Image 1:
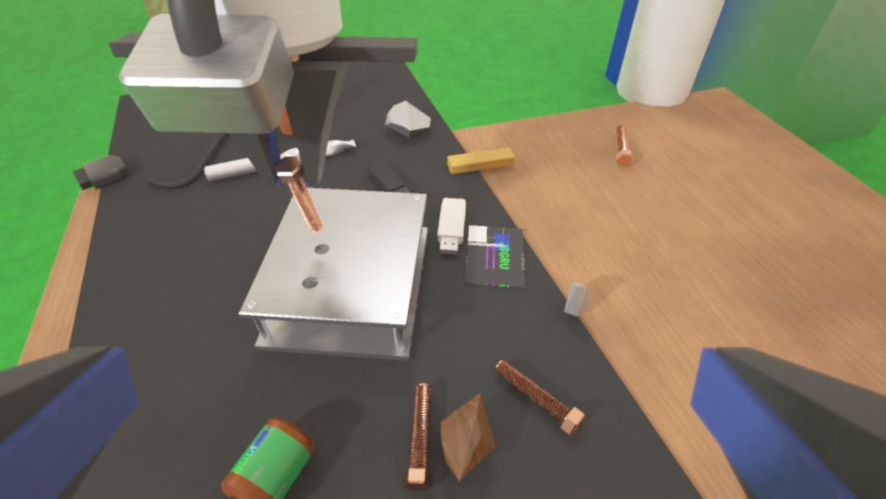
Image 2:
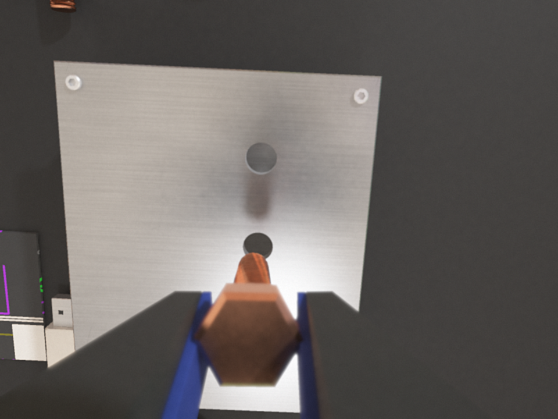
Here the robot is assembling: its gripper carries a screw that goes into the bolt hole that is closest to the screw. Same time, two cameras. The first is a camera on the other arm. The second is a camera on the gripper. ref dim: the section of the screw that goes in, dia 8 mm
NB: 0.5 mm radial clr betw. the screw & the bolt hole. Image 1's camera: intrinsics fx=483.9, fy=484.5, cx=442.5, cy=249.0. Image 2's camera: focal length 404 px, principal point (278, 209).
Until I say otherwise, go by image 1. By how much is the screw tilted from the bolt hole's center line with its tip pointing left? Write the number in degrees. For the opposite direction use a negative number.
-7
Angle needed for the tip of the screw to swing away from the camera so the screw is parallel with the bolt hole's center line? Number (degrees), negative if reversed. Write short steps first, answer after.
If it were straight, the screw would be seen about 48° from end-on
It's seen about 40° from end-on
Its rear end leans 48 - 40 = 8° closer to the camera, so its tip points farther from the camera
So: -8
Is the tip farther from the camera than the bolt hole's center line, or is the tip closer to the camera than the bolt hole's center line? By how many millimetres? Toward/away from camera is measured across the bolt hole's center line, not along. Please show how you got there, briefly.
Image 1: tip at (316, 226), bolt hole at (322, 249)
Image 2: tip at (253, 267), bolt hole at (257, 247)
Let g be the gap along the axis, d the offset away from image 1's camera, and s the offset to the right in image 1
s ≈ 0.0 mm
In image 1 it looks 13.0 mm out along the axis: 0.72 g + 0.7 d = 13.0
In image 2 it looks -0.3 mm across the axis (right is positive): 0.52 d - 0.86 s = -0.3
Solving: g = 18.6 mm, d = -0.6 mm
So: 0.6 mm closer
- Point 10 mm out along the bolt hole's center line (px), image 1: (318, 237)
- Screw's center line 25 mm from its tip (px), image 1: (303, 198)
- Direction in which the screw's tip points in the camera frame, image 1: [0.06, 0.56, 0.83]
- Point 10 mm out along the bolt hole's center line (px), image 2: (256, 258)
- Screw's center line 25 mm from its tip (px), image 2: (251, 292)
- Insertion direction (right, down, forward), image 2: [0.00, -0.22, 0.98]
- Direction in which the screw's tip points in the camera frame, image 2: [-0.05, -0.04, 1.00]
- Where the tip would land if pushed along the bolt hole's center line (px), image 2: (257, 245)
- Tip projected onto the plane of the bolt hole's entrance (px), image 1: (322, 249)
